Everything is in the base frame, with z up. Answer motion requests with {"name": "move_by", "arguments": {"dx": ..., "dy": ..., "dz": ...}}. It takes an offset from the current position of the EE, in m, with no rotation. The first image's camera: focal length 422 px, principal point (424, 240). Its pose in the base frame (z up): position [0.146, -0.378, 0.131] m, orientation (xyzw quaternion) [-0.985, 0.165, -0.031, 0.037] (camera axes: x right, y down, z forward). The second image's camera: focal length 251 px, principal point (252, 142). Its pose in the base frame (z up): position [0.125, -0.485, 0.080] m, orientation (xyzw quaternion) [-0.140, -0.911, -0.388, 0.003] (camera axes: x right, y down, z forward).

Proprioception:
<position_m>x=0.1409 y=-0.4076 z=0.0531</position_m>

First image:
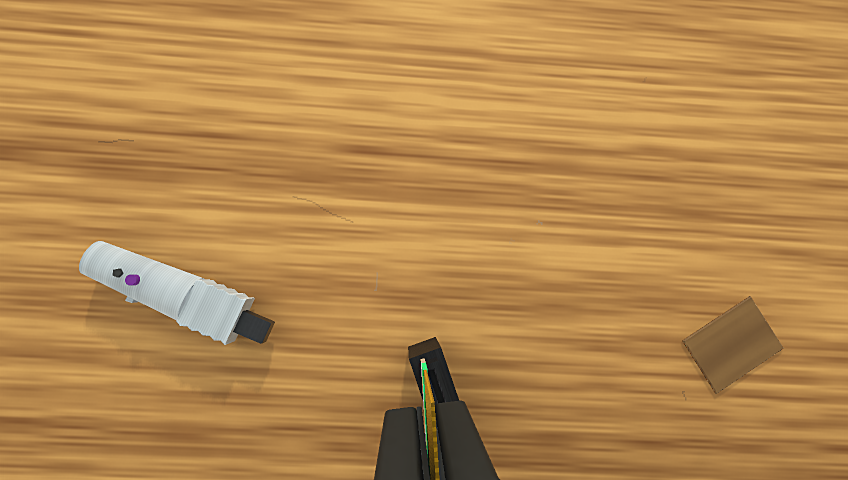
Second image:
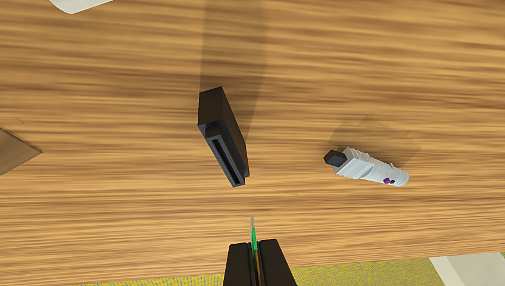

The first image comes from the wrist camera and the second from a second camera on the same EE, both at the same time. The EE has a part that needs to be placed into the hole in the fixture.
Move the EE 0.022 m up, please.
{"name": "move_by", "arguments": {"dx": 0.0000, "dy": 0.0000, "dz": 0.0220}}
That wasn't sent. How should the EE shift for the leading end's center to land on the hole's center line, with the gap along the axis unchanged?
{"name": "move_by", "arguments": {"dx": 0.0039, "dy": -0.0092, "dz": 0.0000}}
